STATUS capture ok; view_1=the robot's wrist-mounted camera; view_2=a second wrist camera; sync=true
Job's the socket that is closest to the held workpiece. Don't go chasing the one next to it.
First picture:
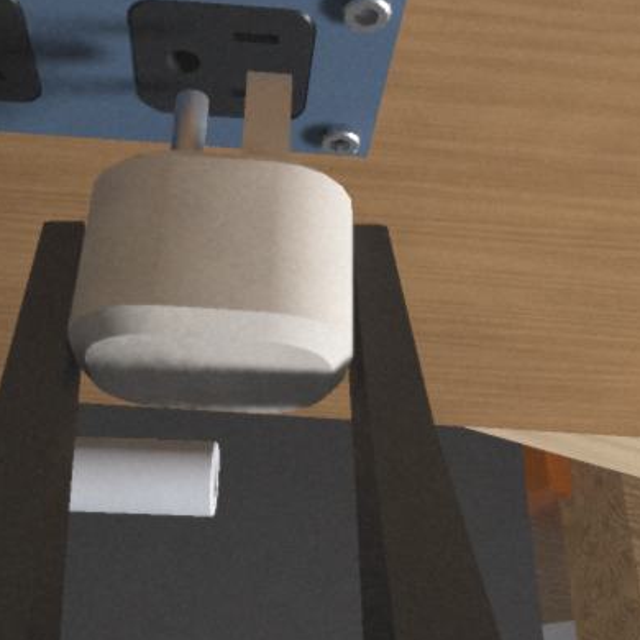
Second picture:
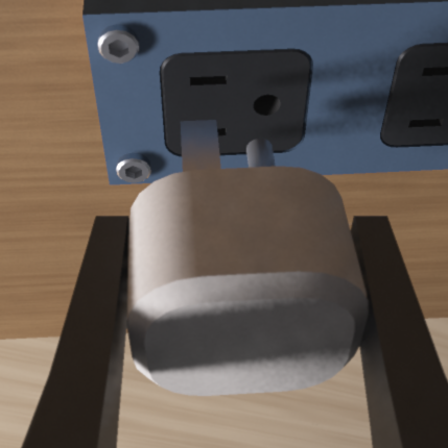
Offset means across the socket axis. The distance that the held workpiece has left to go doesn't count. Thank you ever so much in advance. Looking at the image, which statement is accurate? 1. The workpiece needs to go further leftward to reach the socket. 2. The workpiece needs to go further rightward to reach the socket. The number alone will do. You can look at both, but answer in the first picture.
1

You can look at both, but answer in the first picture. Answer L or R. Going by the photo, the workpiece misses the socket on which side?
R

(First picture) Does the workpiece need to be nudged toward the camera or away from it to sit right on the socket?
Away from it
